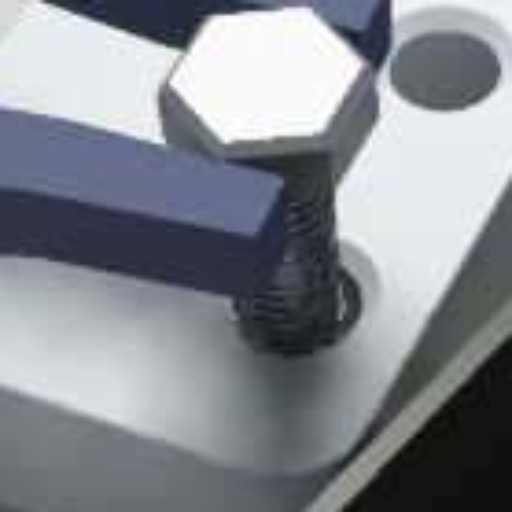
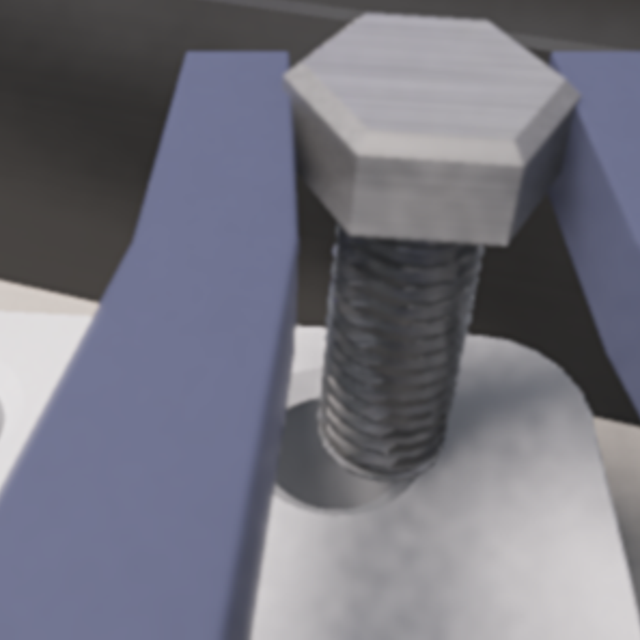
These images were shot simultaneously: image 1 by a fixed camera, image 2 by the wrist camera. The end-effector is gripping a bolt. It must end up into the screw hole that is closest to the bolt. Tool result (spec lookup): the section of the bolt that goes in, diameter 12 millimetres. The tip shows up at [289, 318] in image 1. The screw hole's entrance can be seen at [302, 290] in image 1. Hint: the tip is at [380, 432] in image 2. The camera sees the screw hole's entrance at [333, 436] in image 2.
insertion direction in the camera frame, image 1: [0.01, 0.61, 0.79]
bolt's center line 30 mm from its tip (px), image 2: [418, 171]
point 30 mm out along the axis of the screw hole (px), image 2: [348, 177]
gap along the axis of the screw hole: 0 mm
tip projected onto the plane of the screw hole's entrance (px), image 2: [380, 434]
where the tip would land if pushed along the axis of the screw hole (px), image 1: [289, 320]
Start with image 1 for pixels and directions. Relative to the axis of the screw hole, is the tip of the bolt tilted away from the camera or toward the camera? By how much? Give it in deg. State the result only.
away, 1.8°
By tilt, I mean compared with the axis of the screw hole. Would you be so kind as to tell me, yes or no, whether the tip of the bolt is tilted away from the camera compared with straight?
Yes
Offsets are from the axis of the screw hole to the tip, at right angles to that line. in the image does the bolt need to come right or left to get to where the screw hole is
right
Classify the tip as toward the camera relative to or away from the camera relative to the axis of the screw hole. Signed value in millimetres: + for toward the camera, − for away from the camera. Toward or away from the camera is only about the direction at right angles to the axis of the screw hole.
4
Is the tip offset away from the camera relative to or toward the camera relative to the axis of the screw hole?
toward
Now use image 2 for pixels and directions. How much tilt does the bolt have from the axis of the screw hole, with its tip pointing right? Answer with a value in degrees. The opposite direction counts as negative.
-1.8
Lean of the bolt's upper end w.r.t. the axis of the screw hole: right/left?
right
